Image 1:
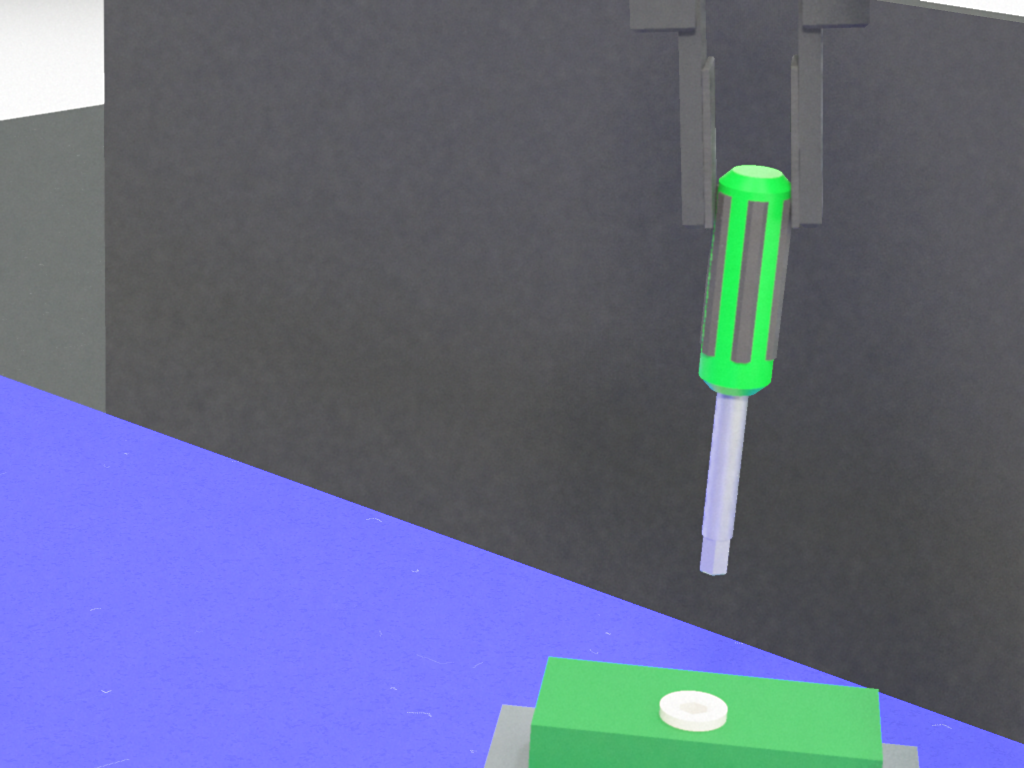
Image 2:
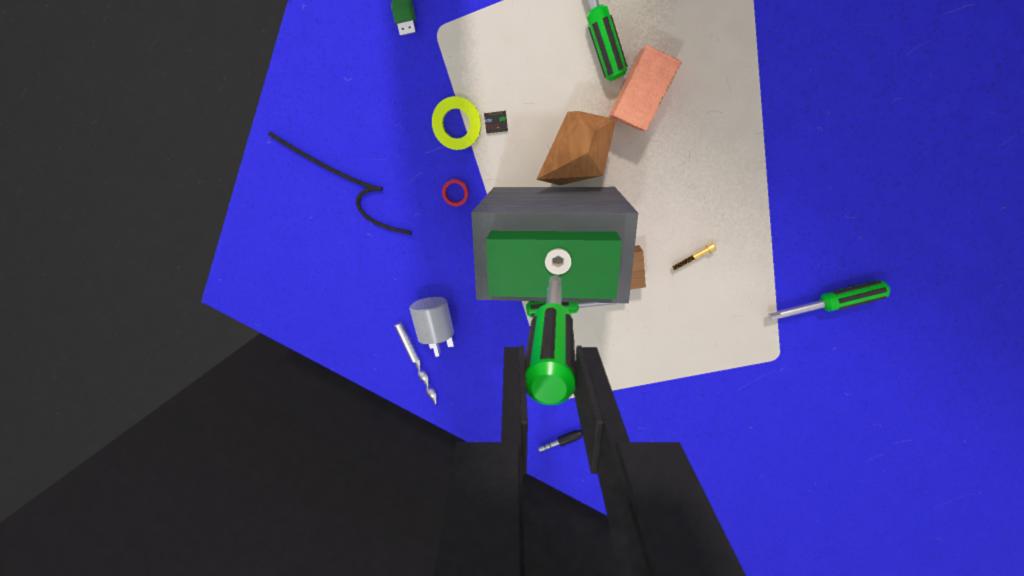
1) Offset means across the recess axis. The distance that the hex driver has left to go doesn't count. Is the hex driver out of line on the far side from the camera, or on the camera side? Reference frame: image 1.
On the camera side, 2.4 mm.
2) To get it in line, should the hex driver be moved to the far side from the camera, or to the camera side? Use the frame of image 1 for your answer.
To the far side from the camera, 2.4 mm.
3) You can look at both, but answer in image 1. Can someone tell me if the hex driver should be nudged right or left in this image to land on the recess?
It should be nudged left.
